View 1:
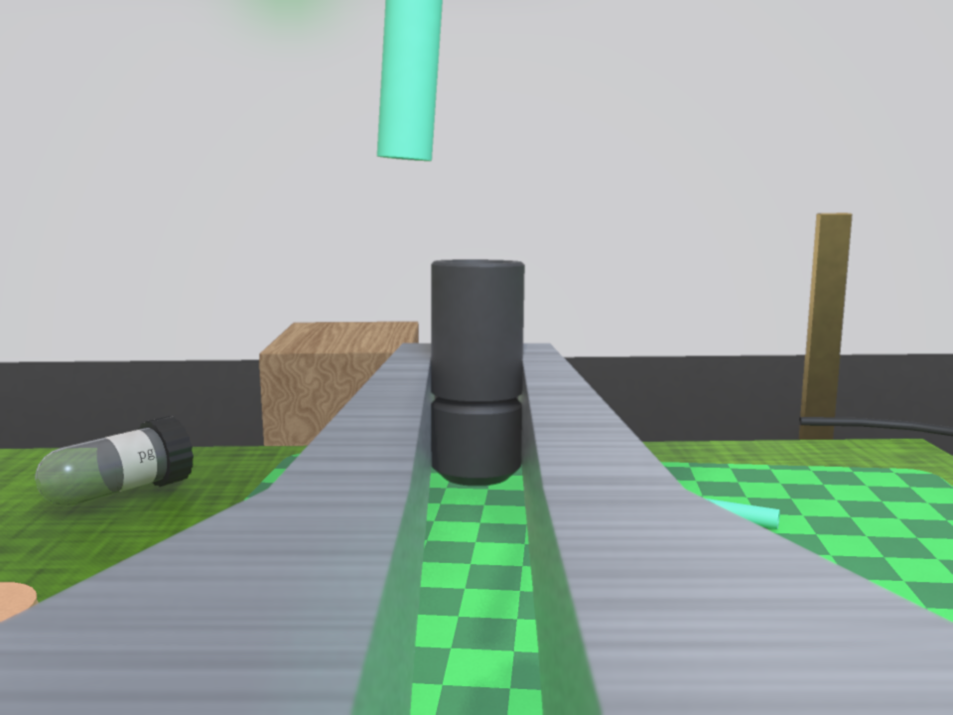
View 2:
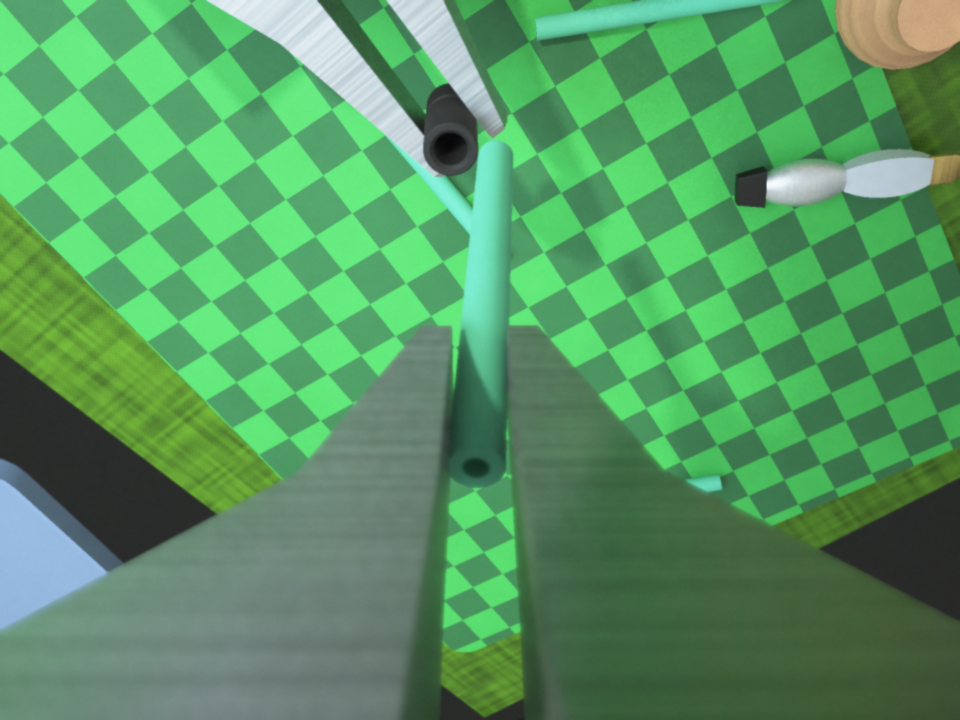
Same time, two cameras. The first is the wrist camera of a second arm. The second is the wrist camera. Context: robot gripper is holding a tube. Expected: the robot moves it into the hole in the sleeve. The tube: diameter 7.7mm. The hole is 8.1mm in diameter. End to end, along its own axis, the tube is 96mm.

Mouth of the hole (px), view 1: (478, 261)
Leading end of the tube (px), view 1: (404, 158)
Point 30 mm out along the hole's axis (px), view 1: (480, 34)
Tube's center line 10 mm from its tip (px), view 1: (409, 84)
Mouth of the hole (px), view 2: (450, 150)
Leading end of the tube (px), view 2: (496, 156)
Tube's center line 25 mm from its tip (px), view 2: (492, 210)
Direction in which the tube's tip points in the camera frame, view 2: [0.04, -0.60, 0.80]
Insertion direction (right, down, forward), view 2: [-0.02, -0.58, 0.81]
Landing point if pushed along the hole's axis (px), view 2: (493, 133)
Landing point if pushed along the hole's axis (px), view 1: (404, 259)
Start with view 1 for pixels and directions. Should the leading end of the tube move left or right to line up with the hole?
Right
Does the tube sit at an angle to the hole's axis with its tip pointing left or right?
Left
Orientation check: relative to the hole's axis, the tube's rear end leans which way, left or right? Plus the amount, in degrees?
4° right
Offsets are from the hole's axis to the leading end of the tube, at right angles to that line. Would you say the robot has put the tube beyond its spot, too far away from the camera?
Yes
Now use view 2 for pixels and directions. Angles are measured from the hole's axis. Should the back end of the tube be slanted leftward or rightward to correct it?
It should be slanted rightward.
